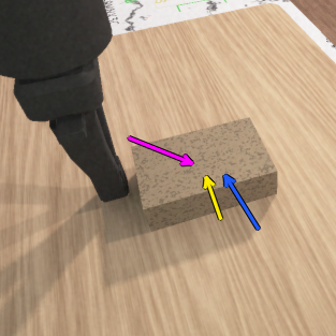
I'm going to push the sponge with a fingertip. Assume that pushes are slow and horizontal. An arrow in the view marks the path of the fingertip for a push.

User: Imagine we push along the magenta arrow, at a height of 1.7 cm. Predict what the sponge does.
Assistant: It slides, and turns counterclockwise by about 10° (seen from above).
